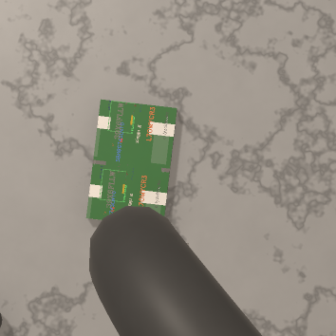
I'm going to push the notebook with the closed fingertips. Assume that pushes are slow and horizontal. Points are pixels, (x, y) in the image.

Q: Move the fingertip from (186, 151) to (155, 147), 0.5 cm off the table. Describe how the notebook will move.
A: It slides, and turns counterclockwise by about 10° (seen from above).
